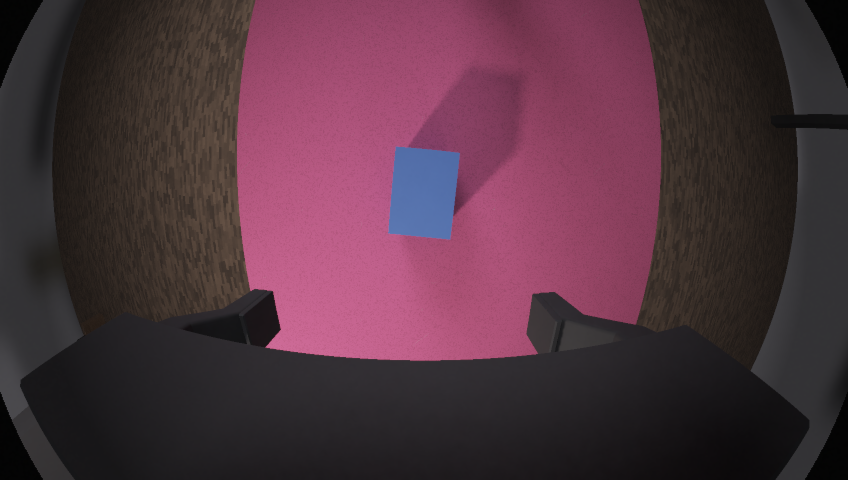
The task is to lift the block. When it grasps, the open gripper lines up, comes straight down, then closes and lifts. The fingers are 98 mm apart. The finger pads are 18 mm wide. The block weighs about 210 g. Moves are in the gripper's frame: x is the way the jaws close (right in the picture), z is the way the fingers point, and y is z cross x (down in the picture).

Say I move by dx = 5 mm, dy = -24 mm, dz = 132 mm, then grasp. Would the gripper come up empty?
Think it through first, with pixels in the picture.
Open fingertips: [358, 210] and [479, 210]
Their height above the table: 65 mm
Way in: clear.
The fingers overlap it by 3 mm from their tips.
Width at the pads: 51 mm
Once gripped, the pads press on it about 5° from head-on.
Weight: about 210 g
Center of mass: [423, 191], 14 mm horizontally from the middle of where it's gripped
The pads can hold that.
Answer: No.

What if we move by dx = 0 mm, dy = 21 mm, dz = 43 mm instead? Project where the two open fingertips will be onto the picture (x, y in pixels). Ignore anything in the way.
[319, 310] and [497, 312]

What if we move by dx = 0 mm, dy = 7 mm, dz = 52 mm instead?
[321, 281] and [495, 282]

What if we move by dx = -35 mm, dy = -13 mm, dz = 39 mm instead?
[253, 253] and [434, 255]

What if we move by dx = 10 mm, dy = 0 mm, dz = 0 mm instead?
[298, 312] and [551, 312]
